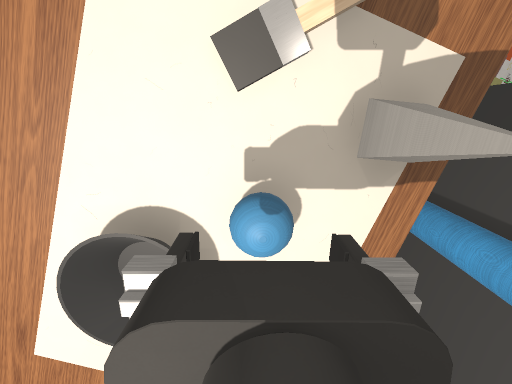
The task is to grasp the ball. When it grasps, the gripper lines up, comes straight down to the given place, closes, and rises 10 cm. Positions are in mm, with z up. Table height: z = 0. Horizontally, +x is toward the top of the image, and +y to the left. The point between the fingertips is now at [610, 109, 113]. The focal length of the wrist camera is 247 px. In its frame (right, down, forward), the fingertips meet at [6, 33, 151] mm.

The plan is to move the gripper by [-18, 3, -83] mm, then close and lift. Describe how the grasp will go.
It's held firmly, and lifts cleanly.

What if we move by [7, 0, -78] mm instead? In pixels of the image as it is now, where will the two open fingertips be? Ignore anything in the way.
[216, 195] and [304, 196]

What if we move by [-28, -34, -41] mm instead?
[254, 250] and [353, 251]

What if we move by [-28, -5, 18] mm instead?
[205, 304] and [343, 305]

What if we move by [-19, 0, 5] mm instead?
[200, 277] and [329, 278]

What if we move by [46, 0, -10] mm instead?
[197, 167] and [331, 170]

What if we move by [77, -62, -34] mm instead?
[297, 112] and [417, 115]

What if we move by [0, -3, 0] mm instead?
[205, 245] and [335, 246]

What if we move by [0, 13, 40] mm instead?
[153, 289] and [329, 291]
